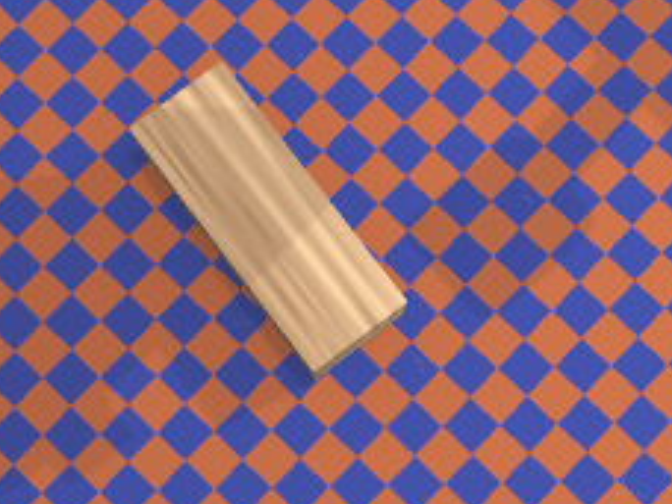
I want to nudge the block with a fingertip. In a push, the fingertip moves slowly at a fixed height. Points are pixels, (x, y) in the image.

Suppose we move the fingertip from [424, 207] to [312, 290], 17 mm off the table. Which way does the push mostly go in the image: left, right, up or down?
left

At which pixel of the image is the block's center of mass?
[269, 223]

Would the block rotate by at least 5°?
Yes.
